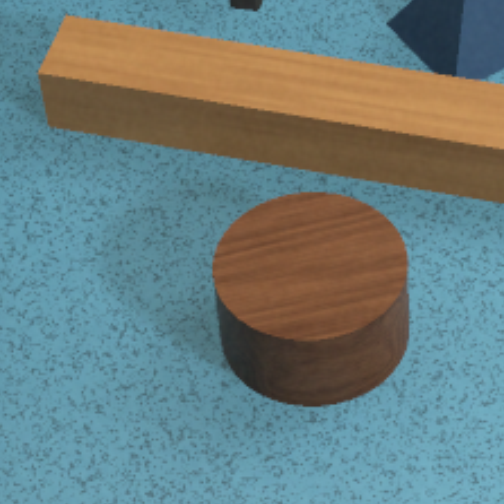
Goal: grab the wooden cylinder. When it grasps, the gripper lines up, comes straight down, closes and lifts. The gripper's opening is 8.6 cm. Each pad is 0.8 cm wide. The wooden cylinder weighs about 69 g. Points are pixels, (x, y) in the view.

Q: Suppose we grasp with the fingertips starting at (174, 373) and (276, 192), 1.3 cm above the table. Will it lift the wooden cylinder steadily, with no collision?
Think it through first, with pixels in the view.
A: Way in: clear.
The fingers overlap it by 2.2 cm from their tips.
They only catch its edge, so the first finger pushes it aside.
Answer: No.
